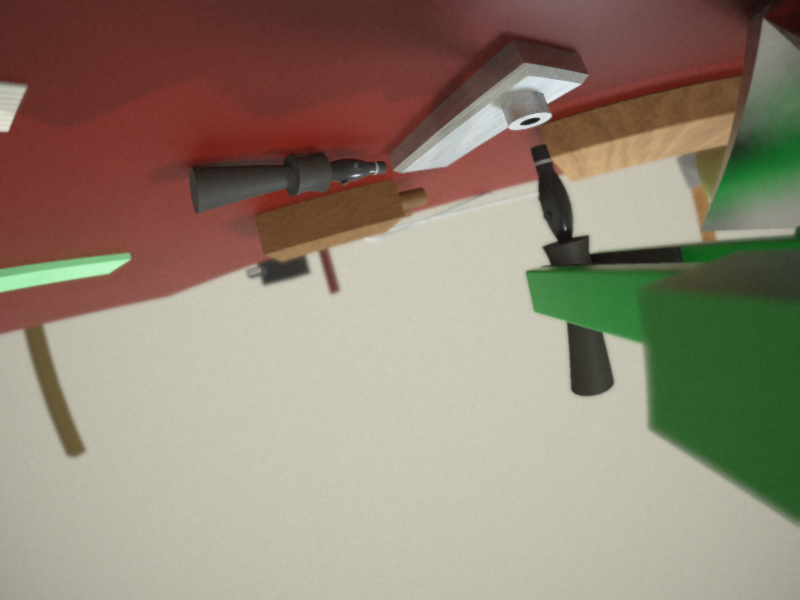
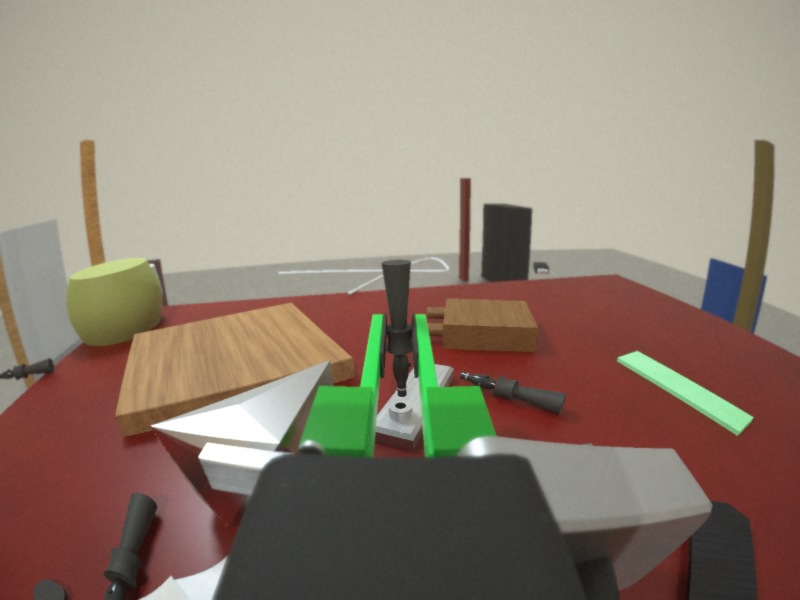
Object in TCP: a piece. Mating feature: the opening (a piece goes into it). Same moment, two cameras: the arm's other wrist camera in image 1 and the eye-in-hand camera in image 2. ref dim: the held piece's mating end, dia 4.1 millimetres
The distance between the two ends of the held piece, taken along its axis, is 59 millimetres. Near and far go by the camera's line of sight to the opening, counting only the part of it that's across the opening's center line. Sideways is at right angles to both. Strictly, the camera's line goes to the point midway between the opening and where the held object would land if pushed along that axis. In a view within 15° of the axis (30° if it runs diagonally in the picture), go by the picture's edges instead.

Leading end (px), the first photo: [537, 146]
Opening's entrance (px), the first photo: [530, 121]
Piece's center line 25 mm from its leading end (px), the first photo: [568, 252]
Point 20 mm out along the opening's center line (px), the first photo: [556, 203]
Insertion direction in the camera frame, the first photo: [-0.27, -0.96, -0.08]
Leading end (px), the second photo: [402, 394]
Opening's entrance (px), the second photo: [400, 405]
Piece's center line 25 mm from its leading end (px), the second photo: [399, 342]
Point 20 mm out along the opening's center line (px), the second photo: [399, 367]
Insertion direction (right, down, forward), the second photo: [0.02, 0.95, 0.30]
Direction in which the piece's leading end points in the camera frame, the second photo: [0.04, 0.96, 0.26]
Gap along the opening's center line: 7 mm
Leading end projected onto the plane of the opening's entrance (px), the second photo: [402, 406]
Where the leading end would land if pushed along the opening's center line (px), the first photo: [528, 120]
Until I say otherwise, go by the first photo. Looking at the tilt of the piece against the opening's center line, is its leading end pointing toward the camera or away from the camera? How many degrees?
Toward, 3°
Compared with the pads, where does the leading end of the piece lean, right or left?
Left
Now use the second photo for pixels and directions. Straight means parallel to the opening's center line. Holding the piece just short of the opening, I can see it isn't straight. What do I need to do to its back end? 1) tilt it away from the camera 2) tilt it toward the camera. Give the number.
2
